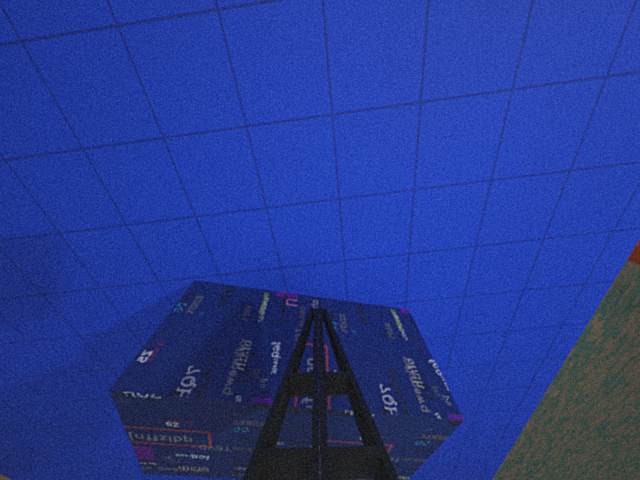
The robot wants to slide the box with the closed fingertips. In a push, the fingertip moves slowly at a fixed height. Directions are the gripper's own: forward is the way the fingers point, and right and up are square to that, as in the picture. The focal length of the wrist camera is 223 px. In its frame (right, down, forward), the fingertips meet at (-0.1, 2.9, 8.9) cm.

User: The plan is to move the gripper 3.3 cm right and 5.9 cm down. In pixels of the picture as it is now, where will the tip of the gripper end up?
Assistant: (381, 394)

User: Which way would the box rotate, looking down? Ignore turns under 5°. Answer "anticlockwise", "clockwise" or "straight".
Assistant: clockwise
